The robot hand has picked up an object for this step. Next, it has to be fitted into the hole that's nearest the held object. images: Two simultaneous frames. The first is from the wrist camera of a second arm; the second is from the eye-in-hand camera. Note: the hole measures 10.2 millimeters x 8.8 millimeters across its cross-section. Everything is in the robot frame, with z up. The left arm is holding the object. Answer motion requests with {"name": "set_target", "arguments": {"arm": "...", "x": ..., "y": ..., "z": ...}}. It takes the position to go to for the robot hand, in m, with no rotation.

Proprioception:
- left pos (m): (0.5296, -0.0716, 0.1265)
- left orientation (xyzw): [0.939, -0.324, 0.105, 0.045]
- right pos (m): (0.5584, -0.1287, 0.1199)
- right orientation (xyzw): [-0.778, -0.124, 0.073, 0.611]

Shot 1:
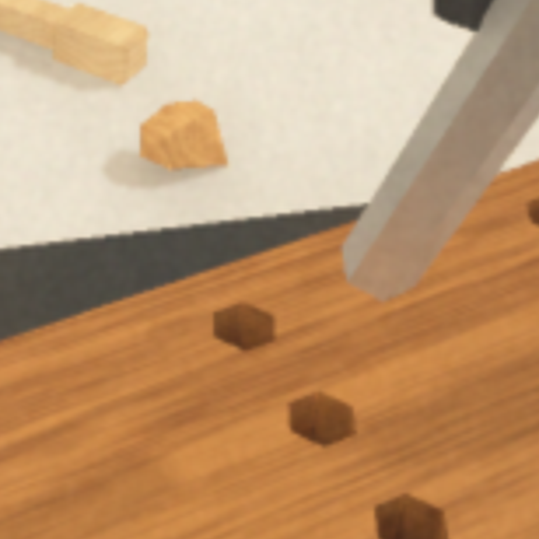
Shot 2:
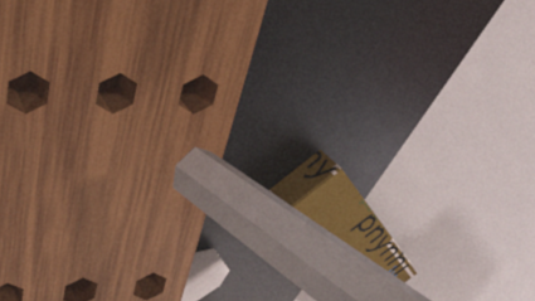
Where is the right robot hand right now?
(0.5584, -0.1287, 0.1199)

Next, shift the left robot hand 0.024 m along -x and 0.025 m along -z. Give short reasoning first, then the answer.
Now at (0.5296, -0.0716, 0.1265)
Move by (-0.0240, 0.0000, -0.0250)
x: 0.5296 - 0.0240 = 0.5056
y: -0.0716 + 0.0000 = -0.0716
z: 0.1265 - 0.0250 = 0.1015
Answer: {"name": "set_target", "arguments": {"arm": "left", "x": 0.5056, "y": -0.0716, "z": 0.1015}}

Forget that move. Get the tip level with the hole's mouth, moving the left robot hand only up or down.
{"name": "set_target", "arguments": {"arm": "left", "x": 0.5296, "y": -0.0716, "z": 0.0965}}
